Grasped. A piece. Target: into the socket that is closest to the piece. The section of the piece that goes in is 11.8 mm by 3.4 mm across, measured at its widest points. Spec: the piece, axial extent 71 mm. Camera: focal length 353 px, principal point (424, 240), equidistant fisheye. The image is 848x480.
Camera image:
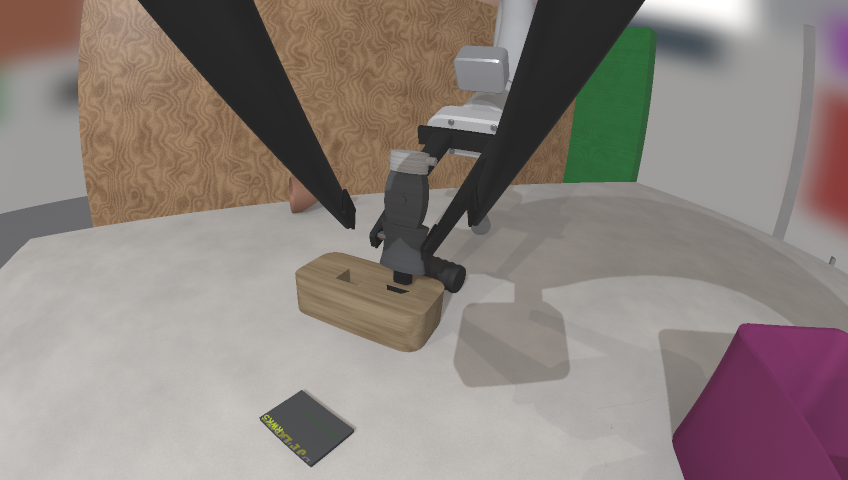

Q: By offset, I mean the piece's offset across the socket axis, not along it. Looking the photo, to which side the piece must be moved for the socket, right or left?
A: Left
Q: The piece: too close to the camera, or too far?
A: Too far
